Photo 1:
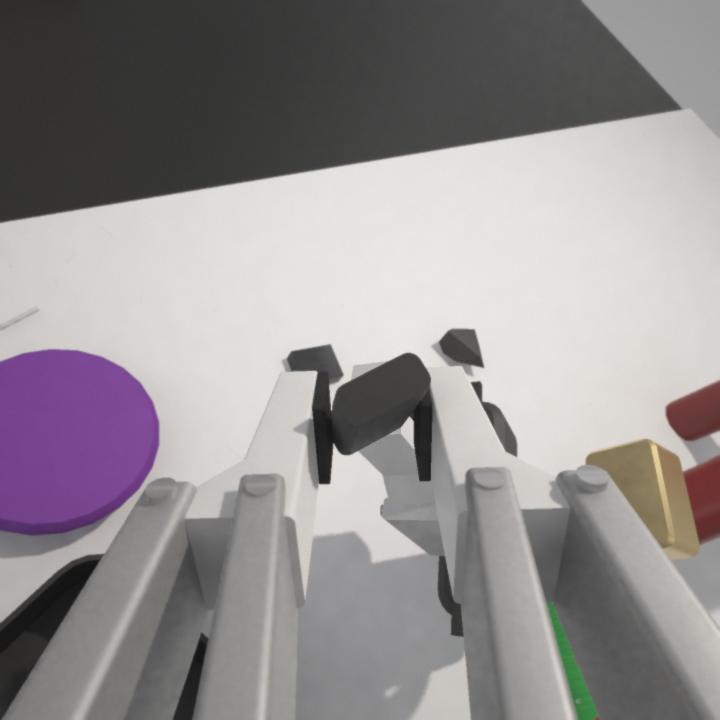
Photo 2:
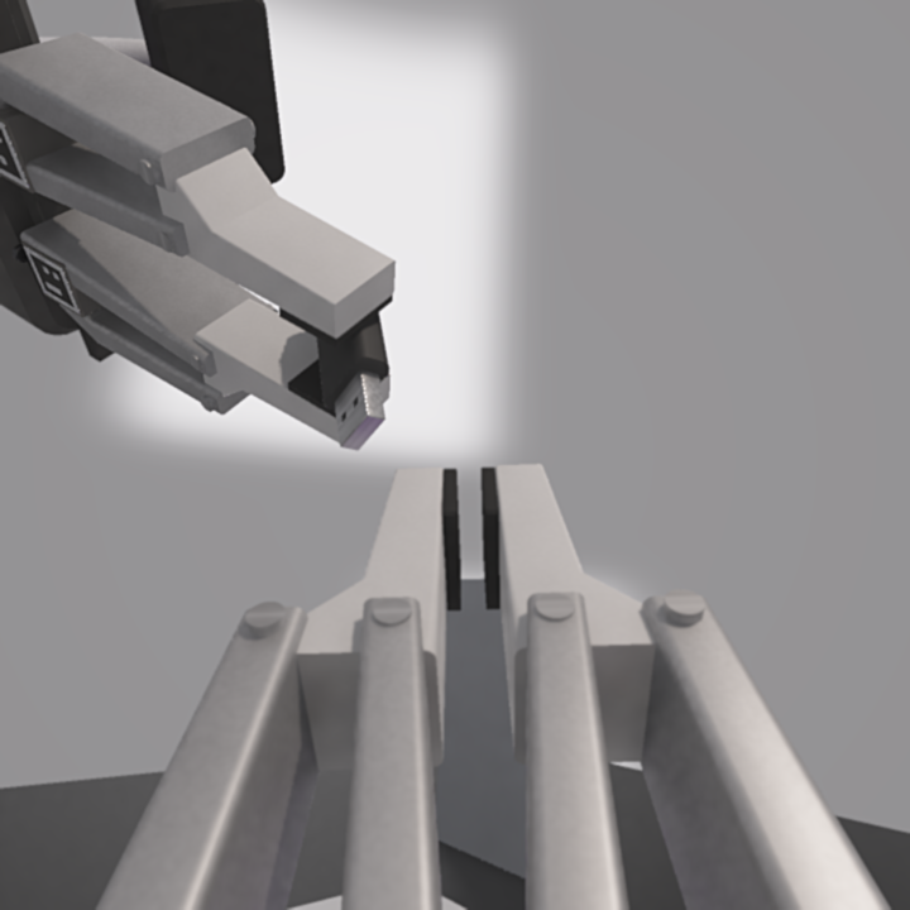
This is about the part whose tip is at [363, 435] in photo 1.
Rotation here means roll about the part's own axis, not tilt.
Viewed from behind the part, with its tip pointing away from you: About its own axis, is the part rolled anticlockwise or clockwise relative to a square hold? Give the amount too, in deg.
Anticlockwise, 28°
